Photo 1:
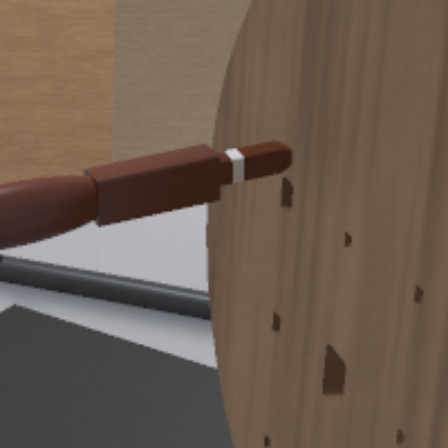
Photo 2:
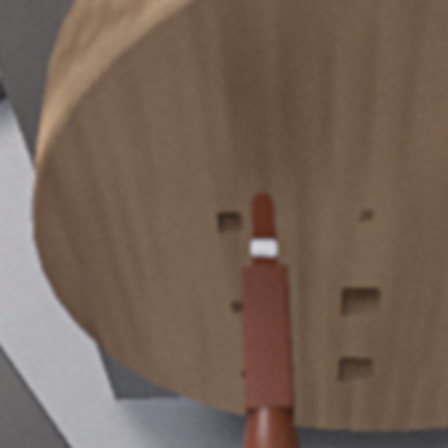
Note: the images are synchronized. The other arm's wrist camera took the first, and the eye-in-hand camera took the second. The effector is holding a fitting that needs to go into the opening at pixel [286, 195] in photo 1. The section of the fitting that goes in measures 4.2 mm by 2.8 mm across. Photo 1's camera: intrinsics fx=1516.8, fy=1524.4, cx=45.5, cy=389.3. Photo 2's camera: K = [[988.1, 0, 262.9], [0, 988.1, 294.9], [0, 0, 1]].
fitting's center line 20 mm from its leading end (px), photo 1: (153, 184)

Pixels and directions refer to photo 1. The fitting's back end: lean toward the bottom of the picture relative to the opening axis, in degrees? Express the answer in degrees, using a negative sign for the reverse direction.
5
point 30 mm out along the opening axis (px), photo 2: (233, 432)
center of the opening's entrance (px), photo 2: (230, 222)
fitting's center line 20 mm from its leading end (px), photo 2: (268, 346)
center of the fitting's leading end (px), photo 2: (262, 197)
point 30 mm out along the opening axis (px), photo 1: (86, 221)
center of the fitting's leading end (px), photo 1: (289, 155)

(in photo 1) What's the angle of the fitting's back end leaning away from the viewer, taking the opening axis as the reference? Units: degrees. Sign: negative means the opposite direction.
2

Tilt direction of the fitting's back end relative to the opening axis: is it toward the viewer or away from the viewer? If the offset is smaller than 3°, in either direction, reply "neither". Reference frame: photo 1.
neither

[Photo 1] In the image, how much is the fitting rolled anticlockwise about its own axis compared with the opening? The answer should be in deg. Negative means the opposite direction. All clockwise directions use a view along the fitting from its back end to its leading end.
-1
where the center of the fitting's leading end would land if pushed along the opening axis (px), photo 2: (262, 182)

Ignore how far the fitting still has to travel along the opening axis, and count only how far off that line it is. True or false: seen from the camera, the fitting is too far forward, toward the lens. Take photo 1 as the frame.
True
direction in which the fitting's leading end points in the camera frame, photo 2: [-0.03, -0.88, 0.48]
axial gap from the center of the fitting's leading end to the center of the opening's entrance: 2.4 mm
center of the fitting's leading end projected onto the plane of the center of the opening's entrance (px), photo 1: (305, 153)
